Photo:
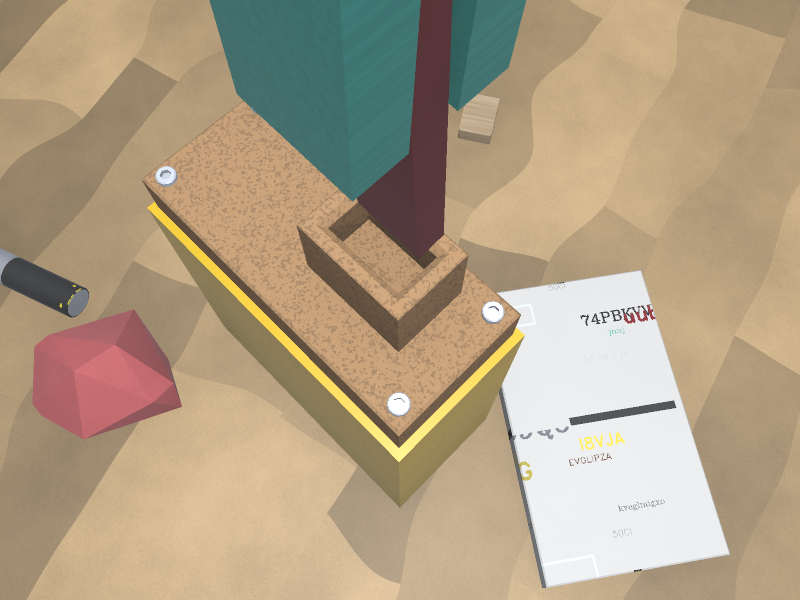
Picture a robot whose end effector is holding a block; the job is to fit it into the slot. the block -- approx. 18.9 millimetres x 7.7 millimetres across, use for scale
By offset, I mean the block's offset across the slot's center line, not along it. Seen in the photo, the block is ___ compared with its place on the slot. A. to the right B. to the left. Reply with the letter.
A
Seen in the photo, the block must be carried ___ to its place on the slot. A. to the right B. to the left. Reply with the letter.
B
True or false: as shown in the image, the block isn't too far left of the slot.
True
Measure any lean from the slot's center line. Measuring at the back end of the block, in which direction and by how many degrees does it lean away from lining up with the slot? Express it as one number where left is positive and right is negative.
+3°
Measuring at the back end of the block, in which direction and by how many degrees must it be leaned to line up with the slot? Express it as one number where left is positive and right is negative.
-3°
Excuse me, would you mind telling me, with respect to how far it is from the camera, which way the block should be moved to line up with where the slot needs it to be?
Farther from the camera
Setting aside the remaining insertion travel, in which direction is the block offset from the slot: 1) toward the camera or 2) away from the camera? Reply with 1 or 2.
1
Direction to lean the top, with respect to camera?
Away from the camera.
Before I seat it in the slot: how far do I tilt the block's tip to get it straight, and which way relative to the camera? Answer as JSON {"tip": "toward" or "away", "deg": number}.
{"tip": "toward", "deg": 7}
